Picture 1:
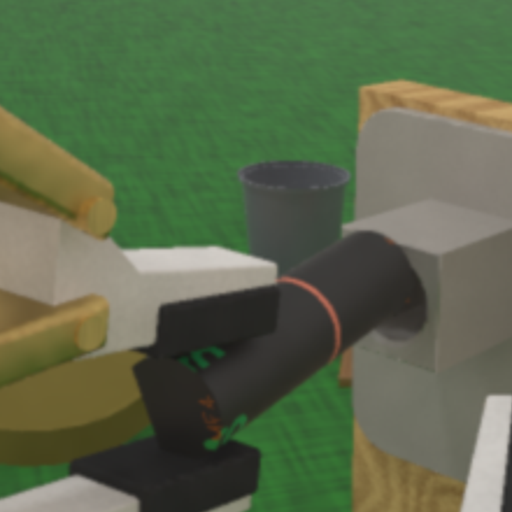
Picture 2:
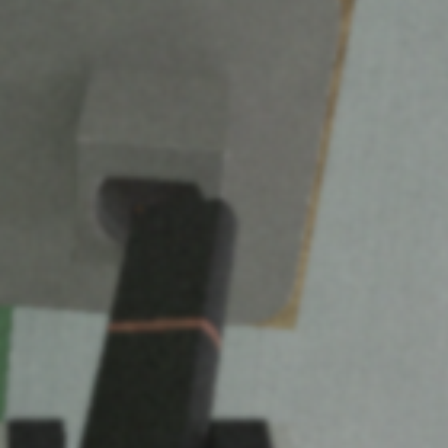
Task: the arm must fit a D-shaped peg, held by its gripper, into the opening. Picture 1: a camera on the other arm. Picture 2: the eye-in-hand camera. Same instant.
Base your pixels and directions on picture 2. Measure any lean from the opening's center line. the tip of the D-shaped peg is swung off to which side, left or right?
right
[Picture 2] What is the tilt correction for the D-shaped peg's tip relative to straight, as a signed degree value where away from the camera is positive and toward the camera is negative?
+11.3°
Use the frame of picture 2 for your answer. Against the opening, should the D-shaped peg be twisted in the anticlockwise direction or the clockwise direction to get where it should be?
clockwise
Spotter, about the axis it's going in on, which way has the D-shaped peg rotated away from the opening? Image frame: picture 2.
Counterclockwise
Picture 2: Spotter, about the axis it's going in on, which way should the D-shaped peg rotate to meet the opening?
Clockwise
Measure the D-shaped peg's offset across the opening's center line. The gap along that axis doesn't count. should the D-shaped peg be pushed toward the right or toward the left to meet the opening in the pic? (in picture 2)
toward the left
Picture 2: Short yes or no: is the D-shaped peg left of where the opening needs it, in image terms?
No
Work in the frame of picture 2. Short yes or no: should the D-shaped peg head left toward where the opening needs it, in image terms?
Yes
